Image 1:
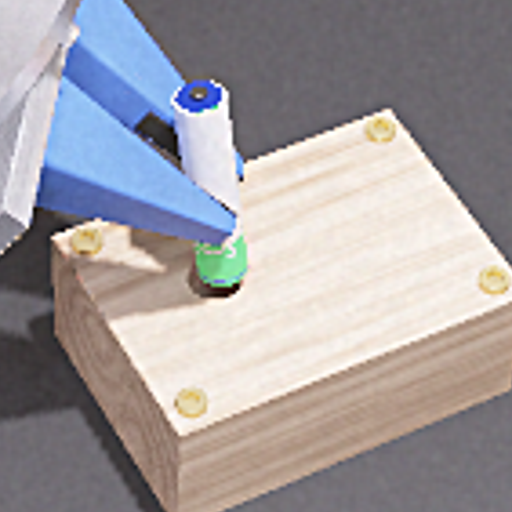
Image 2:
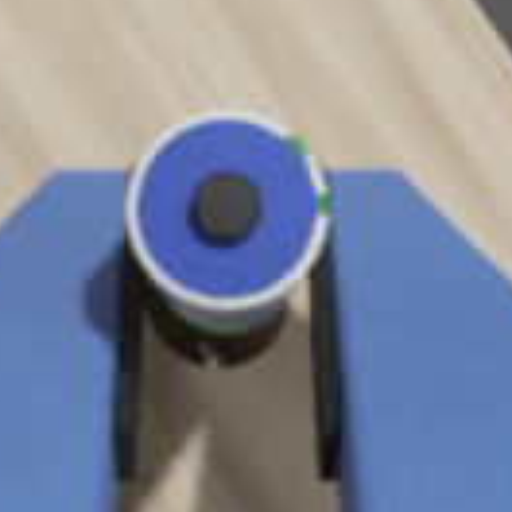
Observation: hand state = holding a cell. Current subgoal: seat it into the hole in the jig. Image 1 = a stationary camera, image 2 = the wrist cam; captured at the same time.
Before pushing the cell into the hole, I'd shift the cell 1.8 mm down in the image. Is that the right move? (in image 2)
No. Swing the cell's rear end 8.7° right and 8.8° up in the image, pivoting on its leading end. Then make that move, and push it straight in.
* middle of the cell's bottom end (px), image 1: [223, 270]
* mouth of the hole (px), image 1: [214, 278]
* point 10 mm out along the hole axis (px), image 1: [216, 247]
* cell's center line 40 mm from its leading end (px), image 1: [201, 112]
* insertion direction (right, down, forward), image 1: [-0.02, 0.56, 0.83]
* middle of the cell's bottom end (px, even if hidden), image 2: [226, 265]
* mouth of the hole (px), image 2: [217, 296]
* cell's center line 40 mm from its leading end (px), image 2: [226, 215]
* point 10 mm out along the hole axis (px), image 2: [237, 268]
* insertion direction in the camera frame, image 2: [-0.15, 0.24, 0.96]
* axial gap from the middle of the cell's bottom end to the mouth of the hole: 3.2 mm
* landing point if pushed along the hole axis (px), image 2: [220, 274]
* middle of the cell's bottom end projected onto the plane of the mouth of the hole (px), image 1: [223, 280]
